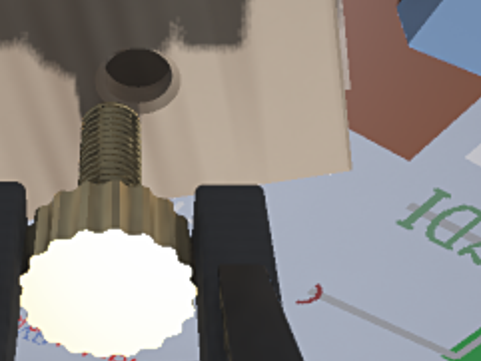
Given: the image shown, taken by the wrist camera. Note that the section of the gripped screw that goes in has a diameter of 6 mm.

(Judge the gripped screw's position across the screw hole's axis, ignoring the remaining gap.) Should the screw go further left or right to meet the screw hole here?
right

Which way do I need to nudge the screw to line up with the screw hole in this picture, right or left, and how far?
Right, 3 mm

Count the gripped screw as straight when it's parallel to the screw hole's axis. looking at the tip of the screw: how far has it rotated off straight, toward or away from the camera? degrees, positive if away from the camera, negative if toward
+5°

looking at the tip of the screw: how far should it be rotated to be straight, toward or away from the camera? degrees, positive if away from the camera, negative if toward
-5°

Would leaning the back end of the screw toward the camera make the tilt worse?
Yes

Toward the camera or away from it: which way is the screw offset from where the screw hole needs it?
Away
